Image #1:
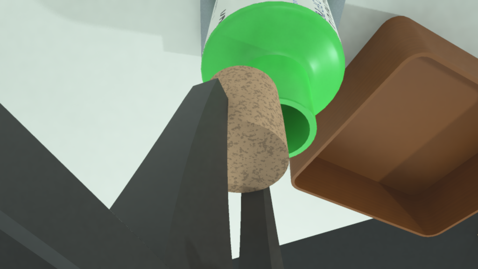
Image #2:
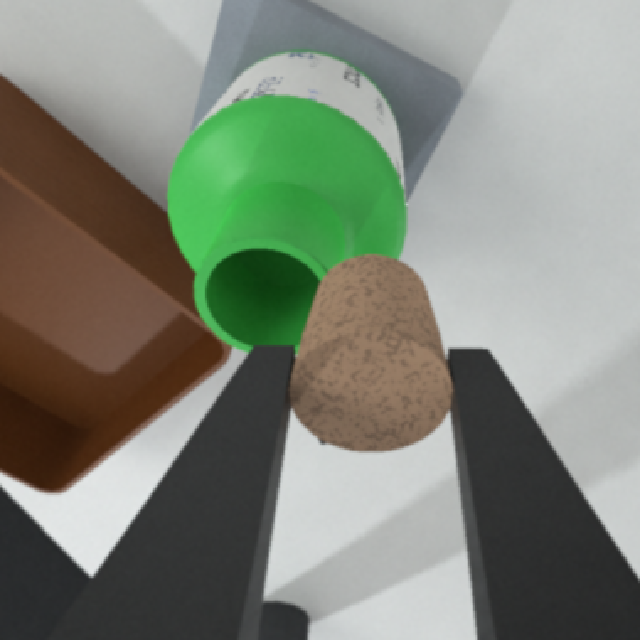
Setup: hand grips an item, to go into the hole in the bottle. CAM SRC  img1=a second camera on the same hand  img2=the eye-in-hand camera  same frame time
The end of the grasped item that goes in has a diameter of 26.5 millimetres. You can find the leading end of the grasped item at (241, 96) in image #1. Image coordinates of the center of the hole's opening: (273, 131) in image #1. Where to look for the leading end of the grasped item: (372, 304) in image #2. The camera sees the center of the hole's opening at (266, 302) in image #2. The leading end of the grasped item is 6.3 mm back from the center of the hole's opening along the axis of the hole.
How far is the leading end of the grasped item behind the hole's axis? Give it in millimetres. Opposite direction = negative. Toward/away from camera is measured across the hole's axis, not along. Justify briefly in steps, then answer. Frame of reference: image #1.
Image #1: leading end at (241, 96), hole at (273, 131)
Image #2: leading end at (372, 304), hole at (266, 302)
Let g be the gap along the axis, d the offset away from image #1's camera, and s the offset to the right in image #1
s ≈ -11.6 mm
In image #1 it looks -11.9 mm out along the axis: 0.67 g + 0.74 d + 0.05 s = -11.9
In image #2 it looks 21.1 mm across the axis (right is positive): -1.0 d - 0.01 s = 21.1
Solving: g = 6.3 mm, d = -21.0 mm
Answer: -21.0
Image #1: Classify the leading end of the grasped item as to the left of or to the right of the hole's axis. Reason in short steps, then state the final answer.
Leading end at (241, 96), hole at (273, 131)
Gap along the axis ≈ 6.3 mm
Pushed straight in, it lands at (242, 85)
Its miss has a component of 31.9 px to the left
Scale that way ≈ 2.76 px/mm
Offset = 31.9 / 2.76 = 11.6 mm
Answer: left
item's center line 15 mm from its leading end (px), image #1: (239, 126)
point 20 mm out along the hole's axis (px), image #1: (275, 171)
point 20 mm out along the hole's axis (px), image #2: (251, 358)
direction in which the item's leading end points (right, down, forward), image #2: [0.00, -0.62, 0.78]
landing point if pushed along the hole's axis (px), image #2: (372, 288)
